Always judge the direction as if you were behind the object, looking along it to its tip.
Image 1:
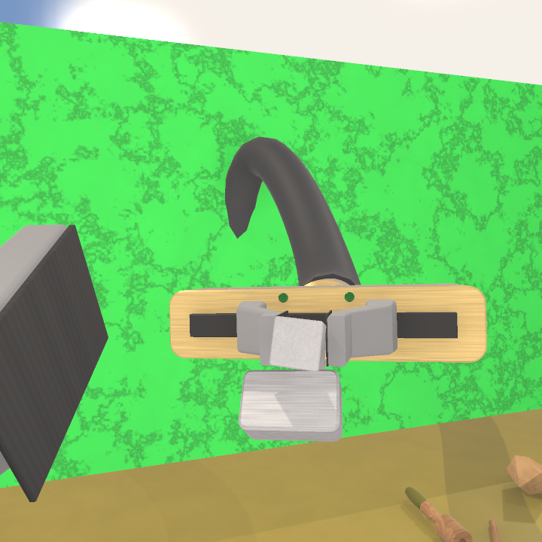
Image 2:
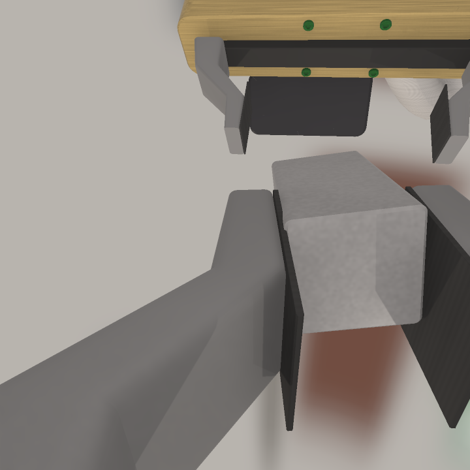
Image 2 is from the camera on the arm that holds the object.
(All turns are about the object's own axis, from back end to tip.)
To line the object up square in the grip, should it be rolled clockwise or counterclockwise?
clockwise
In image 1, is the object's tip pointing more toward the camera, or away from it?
toward
